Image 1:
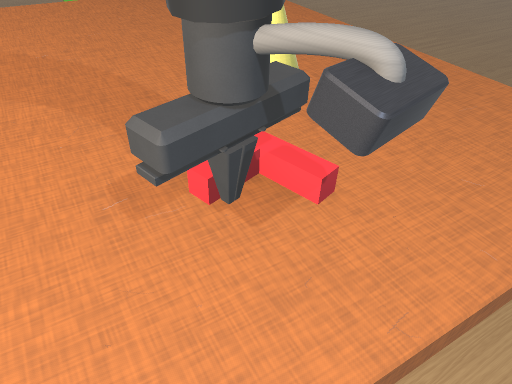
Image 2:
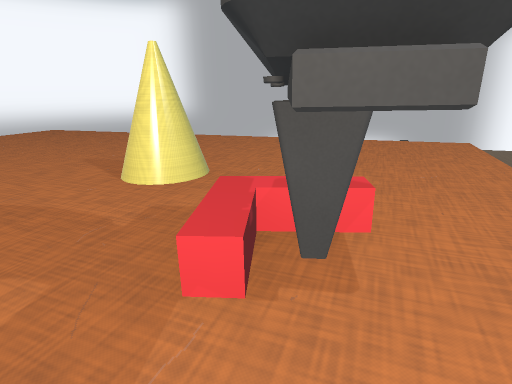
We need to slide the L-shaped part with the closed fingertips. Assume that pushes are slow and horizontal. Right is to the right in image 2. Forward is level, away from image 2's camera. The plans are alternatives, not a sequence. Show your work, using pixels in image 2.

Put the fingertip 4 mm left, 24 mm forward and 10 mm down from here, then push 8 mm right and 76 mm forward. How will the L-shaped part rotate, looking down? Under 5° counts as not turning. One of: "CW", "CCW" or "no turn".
Center of mass: [267, 213]
Path: [291, 245] to [290, 191]
Looking along the push, its line passes 12 mm right of the center of mass.
Pushing on the right turns it counterclockwise.
Answer: CCW

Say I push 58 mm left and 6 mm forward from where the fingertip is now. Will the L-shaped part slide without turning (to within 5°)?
Center of mass: [267, 213]
Path: [312, 252] to [151, 247]
Looking along the push, its line passes 54 mm left of the center of mass.
Pushing on the left turns it clockwise.
Answer: No

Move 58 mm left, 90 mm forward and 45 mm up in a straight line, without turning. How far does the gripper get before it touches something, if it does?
Path of the gripper's tip: [312, 252] to [189, 110]
Height above the table: 20 mm to 65 mm
Nothing is in the way.
Answer: All the way

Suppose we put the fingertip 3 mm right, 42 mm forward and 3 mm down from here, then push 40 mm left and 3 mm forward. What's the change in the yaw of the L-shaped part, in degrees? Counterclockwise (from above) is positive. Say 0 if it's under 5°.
Center of mass: [267, 213]
Path: [303, 214] to [220, 213]
Looking along the push, its line passes 13 mm left of the center of mass.
Pushing on the left turns it clockwise.
Answer: -10

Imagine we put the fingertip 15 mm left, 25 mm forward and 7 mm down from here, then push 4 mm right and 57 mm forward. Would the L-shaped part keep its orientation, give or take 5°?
Center of mass: [267, 213]
Path: [266, 239] to [270, 196]
Looking along the push, its line passes 1 mm right of the center of mass.
That leaves almost no lever to turn it.
Answer: Yes.

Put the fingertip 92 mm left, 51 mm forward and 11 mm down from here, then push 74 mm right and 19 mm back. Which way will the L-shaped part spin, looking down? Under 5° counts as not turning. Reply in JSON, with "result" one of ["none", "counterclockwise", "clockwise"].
Center of mass: [267, 213]
Path: [116, 226] to [259, 241]
Looking along the push, its line passes 24 mm right of the center of mass.
Pushing on the right turns it counterclockwise.
Answer: {"result": "counterclockwise"}
